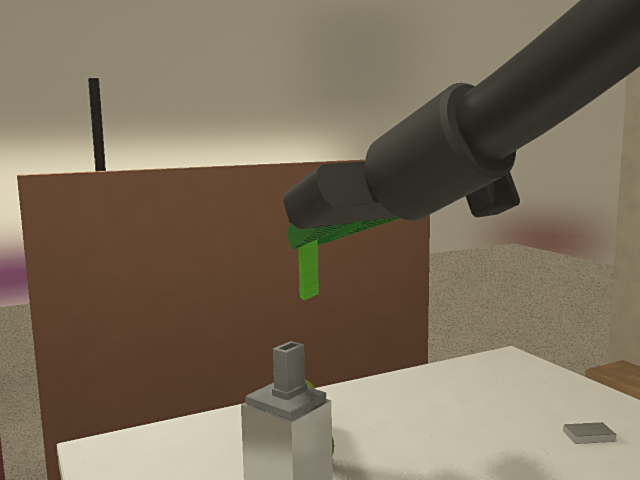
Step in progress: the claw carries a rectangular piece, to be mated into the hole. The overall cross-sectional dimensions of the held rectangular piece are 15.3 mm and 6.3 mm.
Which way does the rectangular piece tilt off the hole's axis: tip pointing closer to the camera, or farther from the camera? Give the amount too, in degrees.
20 degrees farther
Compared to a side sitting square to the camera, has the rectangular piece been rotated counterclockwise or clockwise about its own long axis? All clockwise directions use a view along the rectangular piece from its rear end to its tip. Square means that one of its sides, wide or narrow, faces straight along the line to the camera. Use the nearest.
Counterclockwise
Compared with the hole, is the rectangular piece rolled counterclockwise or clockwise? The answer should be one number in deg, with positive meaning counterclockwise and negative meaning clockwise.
-15
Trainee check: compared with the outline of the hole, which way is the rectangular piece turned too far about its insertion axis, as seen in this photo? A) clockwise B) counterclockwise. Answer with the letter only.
A
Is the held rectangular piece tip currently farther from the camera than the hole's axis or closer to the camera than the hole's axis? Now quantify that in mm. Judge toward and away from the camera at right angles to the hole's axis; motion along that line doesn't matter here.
Unclear from this view: somewhere between 1.0 mm farther and 12.0 mm farther. A closer look or another angle would help.
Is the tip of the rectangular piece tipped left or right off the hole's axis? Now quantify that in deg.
1 degree right
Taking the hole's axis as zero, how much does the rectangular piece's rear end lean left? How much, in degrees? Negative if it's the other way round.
+1
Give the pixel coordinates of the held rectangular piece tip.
[309, 295]
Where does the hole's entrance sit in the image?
[288, 346]
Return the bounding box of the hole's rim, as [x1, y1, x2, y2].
[278, 342, 298, 350]
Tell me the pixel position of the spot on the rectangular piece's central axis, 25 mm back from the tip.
[308, 271]
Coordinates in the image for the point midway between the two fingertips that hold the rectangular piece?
[302, 239]
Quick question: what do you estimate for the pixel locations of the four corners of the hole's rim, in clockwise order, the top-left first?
[278, 348], [291, 342], [298, 344], [285, 350]
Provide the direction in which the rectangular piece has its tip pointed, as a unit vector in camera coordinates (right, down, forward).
[0.01, 0.86, 0.50]
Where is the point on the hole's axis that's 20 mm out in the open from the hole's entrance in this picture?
[288, 324]
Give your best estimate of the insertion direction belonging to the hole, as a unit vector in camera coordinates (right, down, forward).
[0.02, 0.98, 0.18]
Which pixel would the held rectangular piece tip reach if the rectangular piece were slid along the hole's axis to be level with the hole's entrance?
[310, 343]
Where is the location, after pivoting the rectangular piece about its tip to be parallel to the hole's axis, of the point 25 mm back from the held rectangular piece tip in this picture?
[308, 267]
